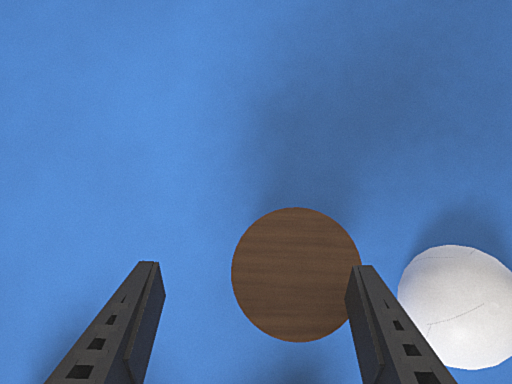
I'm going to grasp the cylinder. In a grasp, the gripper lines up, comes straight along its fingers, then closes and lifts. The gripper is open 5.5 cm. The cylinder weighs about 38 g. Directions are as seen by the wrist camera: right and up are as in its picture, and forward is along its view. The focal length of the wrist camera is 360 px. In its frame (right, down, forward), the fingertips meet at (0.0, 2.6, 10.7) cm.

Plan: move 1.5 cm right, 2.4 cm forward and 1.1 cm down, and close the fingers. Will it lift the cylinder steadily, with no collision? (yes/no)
yes
